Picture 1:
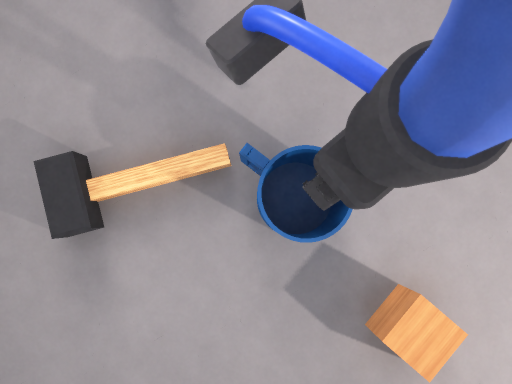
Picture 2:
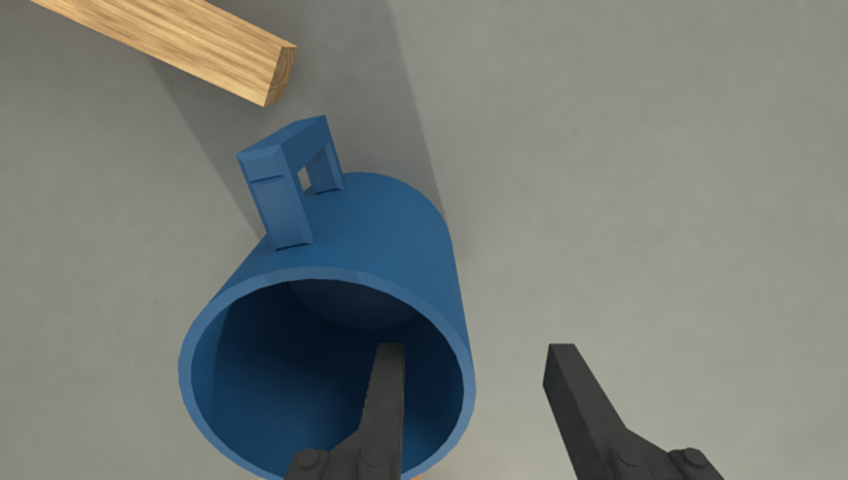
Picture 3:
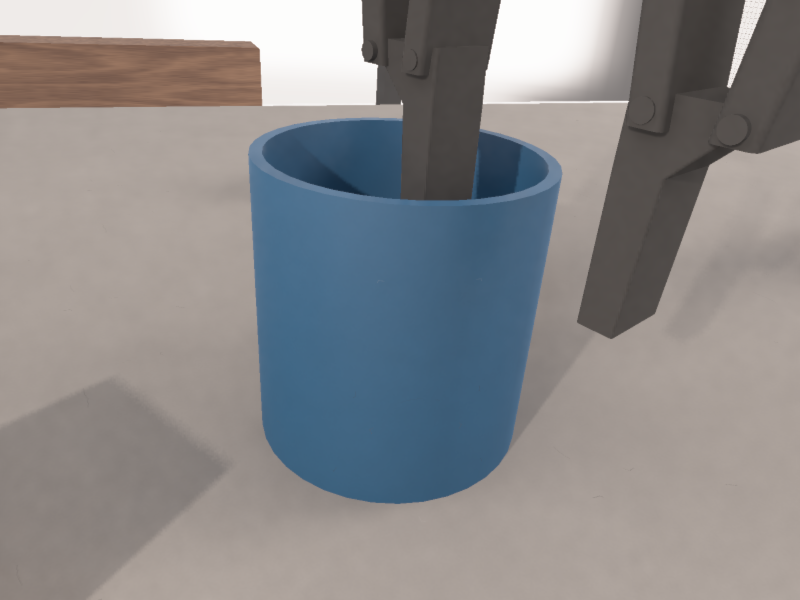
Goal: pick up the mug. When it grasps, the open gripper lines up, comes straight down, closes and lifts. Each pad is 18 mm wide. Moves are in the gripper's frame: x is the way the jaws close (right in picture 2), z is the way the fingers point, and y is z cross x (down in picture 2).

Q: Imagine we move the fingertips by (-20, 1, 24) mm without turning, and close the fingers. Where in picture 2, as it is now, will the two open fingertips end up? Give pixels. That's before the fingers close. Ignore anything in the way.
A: (354, 324) and (476, 324)

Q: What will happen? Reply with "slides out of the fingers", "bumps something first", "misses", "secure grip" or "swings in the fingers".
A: secure grip
